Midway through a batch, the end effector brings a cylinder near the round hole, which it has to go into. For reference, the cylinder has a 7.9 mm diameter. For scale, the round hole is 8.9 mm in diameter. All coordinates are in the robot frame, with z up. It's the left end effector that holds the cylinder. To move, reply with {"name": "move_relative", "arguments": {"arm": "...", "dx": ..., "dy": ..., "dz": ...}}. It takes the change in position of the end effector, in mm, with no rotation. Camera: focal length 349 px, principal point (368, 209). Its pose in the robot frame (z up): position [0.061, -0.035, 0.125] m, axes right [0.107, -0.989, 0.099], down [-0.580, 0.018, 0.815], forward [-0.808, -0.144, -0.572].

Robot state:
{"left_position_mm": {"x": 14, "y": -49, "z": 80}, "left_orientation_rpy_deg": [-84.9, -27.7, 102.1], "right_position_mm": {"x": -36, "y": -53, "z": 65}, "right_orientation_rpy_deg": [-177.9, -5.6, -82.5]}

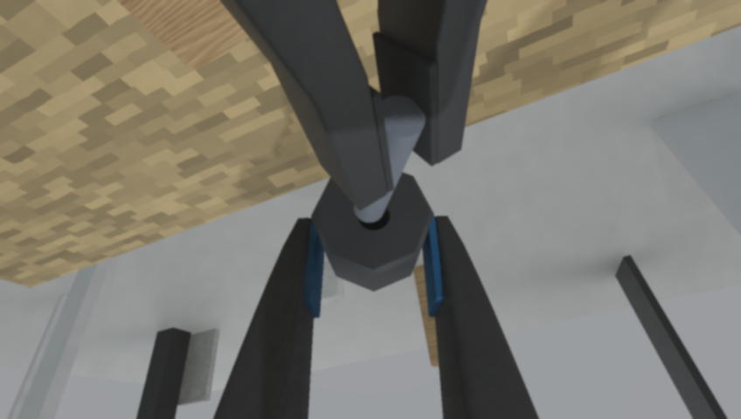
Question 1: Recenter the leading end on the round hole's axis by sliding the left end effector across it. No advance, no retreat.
{"name": "move_relative", "arguments": {"arm": "left", "dx": 0, "dy": -1, "dz": -1}}
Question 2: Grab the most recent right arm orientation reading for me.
[-177.9, -5.6, -82.5]
